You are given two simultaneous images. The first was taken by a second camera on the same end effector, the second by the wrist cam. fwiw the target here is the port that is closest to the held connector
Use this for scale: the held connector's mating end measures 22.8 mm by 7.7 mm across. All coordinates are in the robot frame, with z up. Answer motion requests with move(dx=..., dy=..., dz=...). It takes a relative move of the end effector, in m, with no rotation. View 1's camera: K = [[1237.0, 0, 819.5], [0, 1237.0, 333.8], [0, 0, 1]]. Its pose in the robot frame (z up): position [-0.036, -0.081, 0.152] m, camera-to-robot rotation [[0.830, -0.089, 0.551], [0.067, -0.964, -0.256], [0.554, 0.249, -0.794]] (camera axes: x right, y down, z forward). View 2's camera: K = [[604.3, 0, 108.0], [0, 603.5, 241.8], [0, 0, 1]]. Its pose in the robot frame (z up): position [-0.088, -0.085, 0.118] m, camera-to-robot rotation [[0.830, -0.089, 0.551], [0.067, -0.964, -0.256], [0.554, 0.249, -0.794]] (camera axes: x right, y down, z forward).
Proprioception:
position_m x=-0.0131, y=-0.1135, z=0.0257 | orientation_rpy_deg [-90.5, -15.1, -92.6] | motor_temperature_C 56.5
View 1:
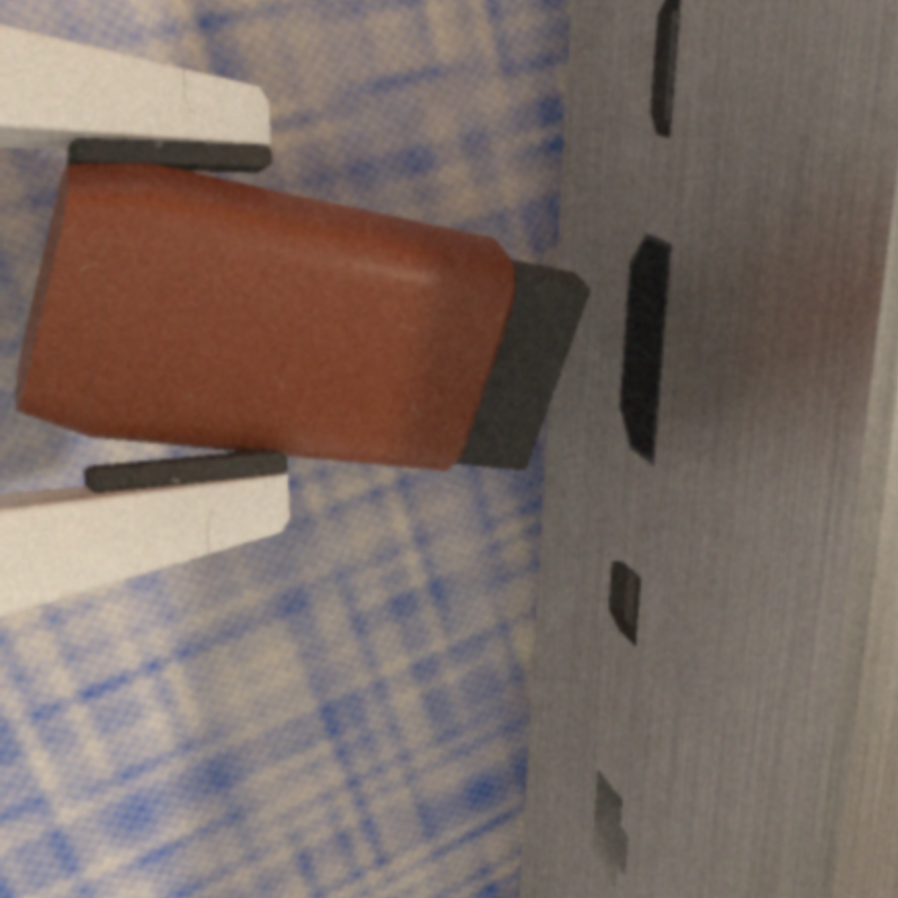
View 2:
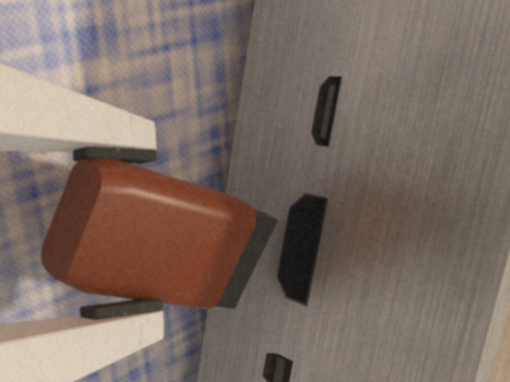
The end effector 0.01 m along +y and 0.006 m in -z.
move(dx=0.0000, dy=0.0100, dz=-0.0060)
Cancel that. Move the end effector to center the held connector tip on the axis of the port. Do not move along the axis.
move(dx=0.0002, dy=0.0044, dz=0.0087)
